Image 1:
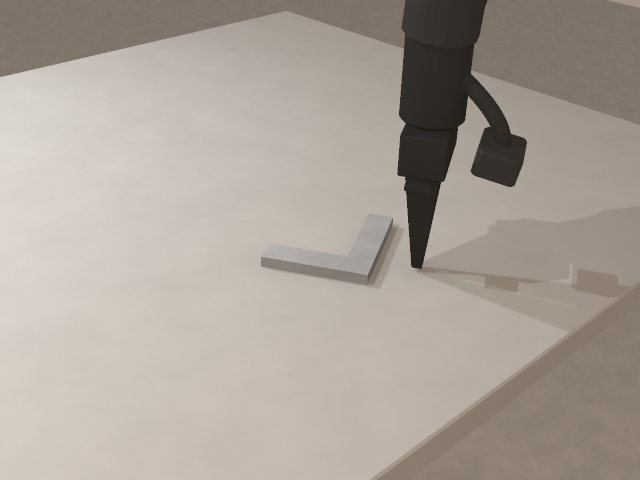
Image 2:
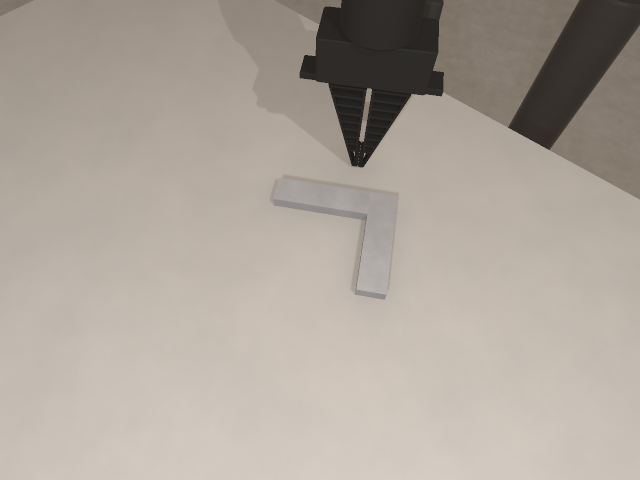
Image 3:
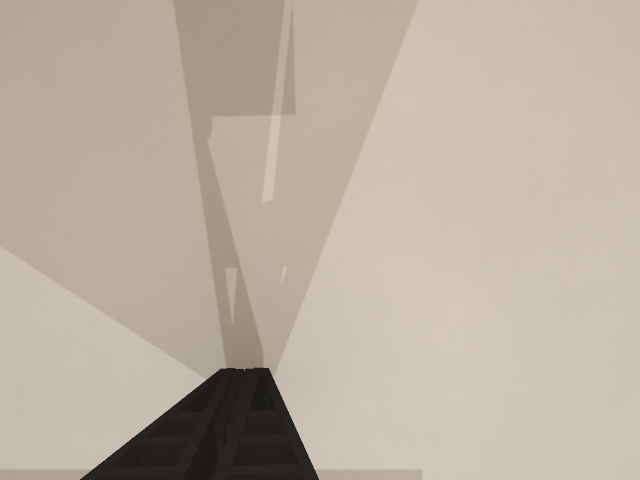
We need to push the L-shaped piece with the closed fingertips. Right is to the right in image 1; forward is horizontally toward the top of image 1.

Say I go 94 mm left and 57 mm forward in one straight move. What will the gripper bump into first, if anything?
The L-shaped piece
